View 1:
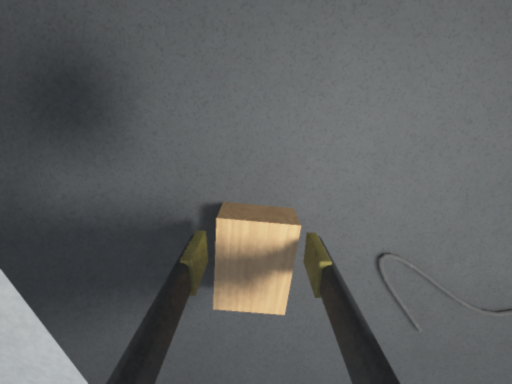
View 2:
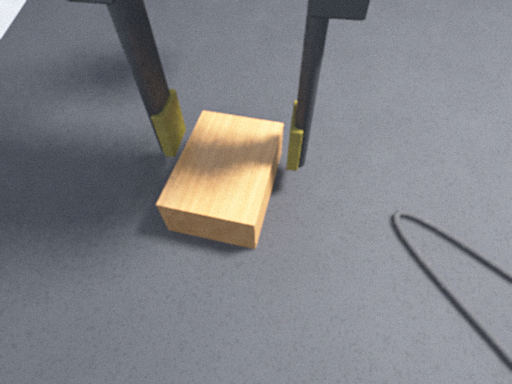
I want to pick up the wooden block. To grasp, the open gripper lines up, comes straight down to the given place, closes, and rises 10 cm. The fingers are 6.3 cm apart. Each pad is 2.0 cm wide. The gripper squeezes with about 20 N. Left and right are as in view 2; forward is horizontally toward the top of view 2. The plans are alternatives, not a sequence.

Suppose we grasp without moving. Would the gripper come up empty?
No.

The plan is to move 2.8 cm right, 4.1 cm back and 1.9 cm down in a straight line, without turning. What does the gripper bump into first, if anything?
The wooden block

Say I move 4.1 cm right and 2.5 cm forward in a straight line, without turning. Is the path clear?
No

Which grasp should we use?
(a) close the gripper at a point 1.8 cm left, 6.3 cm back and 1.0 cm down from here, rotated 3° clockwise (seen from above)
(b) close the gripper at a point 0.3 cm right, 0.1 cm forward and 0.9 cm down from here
(b)

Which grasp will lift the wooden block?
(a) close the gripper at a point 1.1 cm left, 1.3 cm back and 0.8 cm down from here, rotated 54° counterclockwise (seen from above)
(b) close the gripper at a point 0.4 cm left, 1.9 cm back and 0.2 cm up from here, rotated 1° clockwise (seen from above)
(b)

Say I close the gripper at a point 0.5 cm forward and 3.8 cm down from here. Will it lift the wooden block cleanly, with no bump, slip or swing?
No
